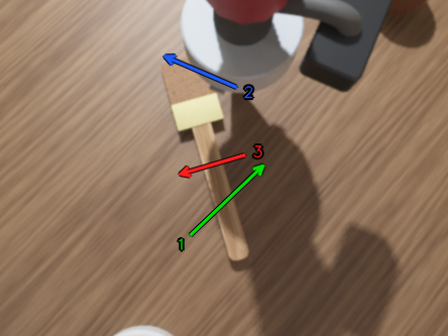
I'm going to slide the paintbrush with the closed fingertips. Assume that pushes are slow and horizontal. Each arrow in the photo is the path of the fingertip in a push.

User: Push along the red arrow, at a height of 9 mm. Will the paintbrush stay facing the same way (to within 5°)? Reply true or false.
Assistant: false
